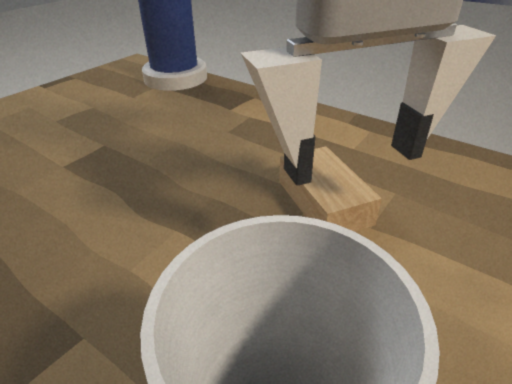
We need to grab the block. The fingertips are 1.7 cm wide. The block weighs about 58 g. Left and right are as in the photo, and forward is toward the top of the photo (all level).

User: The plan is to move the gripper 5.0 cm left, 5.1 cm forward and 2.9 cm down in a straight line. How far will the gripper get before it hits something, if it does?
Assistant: All the way
